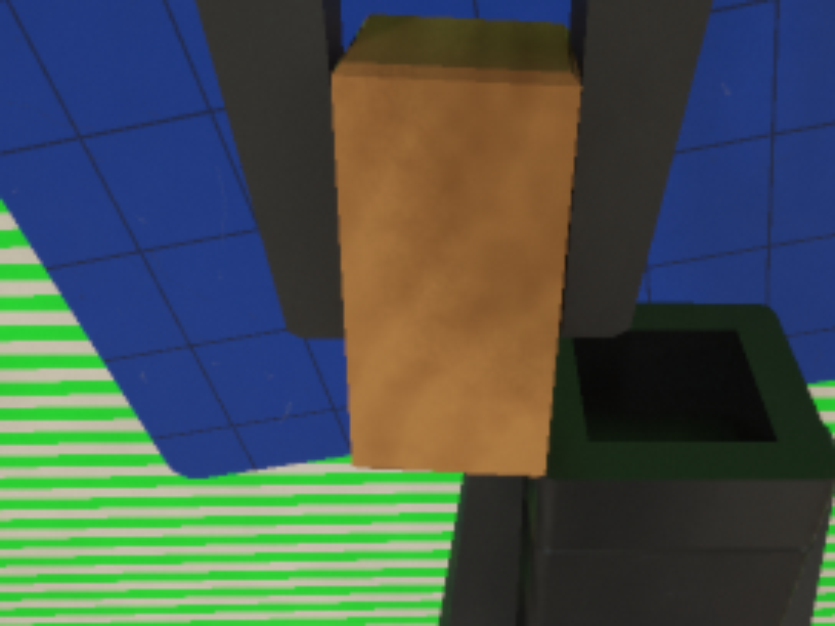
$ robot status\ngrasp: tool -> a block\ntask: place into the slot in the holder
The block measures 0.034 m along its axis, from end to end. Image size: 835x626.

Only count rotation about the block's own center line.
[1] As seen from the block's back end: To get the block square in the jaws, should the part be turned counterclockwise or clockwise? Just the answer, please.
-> Counterclockwise
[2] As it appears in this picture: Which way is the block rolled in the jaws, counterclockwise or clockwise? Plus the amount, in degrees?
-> Clockwise, 3 degrees
